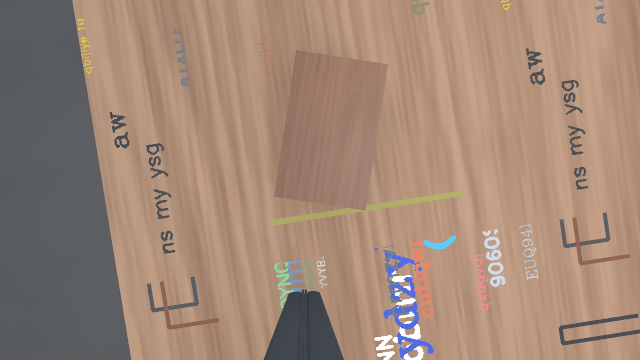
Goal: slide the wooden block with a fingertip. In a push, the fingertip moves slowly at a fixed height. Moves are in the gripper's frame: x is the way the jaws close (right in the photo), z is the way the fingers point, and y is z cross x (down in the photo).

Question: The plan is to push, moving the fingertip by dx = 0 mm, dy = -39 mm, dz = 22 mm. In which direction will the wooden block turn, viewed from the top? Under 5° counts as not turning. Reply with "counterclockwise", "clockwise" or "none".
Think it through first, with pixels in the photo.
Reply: The push goes from [304, 300] to [300, 180].
In the photo, it goes mostly up.
The center of mass is at [329, 134].
The push's line passes left of the center of mass.
Pushing up, left of the center of mass, turns it clockwise.
Answer: clockwise
